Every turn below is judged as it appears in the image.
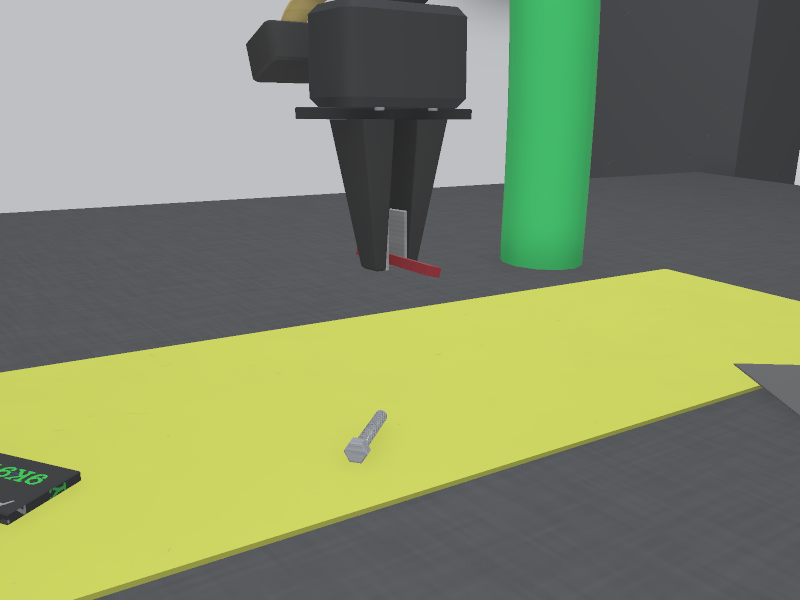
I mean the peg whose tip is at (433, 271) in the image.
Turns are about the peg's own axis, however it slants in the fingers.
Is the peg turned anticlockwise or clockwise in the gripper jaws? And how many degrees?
Clockwise, 14°
